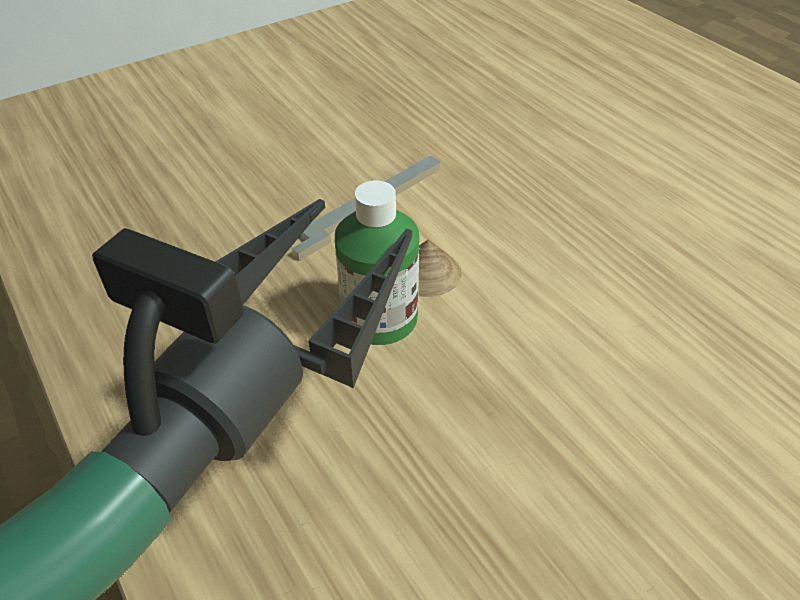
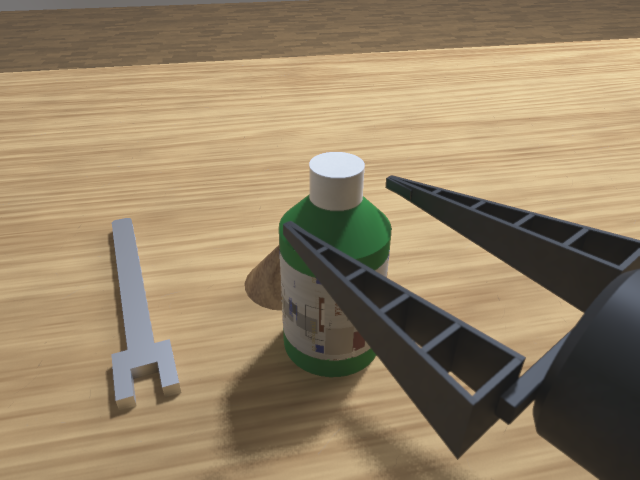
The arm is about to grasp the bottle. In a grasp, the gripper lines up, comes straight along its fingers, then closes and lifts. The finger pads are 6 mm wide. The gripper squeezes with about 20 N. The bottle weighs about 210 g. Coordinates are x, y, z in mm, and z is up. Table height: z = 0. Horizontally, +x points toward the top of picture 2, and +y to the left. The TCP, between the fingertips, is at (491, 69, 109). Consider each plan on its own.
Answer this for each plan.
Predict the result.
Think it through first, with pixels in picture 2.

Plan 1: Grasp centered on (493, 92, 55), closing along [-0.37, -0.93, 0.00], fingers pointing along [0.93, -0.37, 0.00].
Open fingertips: (247, 266) and (351, 294)
Their height above the table: 55 mm
Way in: a finger hits the bottle at (344, 304).
Answer: A finger hits the bottle on the way in.

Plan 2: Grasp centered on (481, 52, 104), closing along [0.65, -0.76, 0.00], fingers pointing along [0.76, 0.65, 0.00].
Open fingertips: (325, 246) and (417, 199)
Their height above the table: 104 mm
Way in: clear.
Between the pads: nothing. They close 8 mm short of it.
Answer: The fingers miss it, and close on air.
